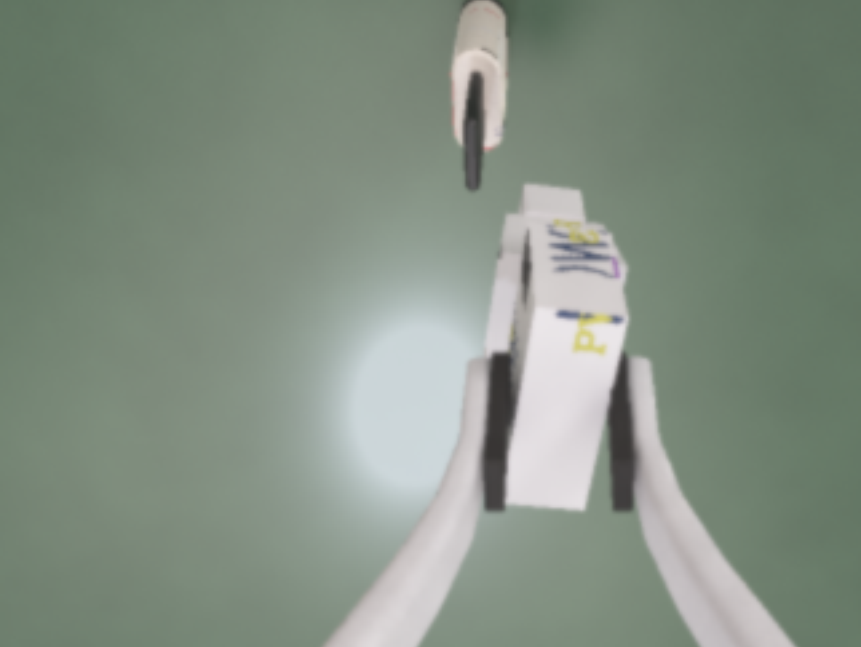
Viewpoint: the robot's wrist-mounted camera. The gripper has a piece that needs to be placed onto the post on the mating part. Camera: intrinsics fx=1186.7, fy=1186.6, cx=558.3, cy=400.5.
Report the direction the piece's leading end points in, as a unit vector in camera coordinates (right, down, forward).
[-0.06, -0.58, 0.81]
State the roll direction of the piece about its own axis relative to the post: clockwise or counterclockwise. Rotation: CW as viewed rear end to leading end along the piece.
clockwise
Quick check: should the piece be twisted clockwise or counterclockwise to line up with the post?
counterclockwise
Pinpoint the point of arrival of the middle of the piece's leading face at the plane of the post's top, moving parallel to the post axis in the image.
(543, 233)
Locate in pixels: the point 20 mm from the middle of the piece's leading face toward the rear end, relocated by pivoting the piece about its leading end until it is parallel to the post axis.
(543, 304)
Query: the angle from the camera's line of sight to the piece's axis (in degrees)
28
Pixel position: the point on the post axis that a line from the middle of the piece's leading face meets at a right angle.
(470, 162)
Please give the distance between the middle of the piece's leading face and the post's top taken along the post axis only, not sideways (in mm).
2.0
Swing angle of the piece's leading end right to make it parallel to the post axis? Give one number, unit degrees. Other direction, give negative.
3
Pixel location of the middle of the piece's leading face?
(543, 239)
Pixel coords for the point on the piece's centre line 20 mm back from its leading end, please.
(549, 304)
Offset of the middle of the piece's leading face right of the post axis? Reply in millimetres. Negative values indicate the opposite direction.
11.8
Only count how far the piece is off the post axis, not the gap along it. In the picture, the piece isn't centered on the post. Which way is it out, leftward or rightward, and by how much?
Rightward, 11.8 mm
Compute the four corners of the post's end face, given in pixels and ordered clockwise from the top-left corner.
(465, 125), (473, 125), (476, 188), (469, 188)
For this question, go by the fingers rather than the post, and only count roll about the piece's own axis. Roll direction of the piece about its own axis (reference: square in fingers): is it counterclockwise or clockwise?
clockwise
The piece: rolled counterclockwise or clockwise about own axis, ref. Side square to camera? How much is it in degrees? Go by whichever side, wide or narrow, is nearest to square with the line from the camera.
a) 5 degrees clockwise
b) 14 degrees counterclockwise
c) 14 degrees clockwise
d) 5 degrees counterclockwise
c
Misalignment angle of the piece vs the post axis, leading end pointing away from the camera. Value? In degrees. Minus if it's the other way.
0
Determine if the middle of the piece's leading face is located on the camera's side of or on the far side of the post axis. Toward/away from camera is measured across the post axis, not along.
far side
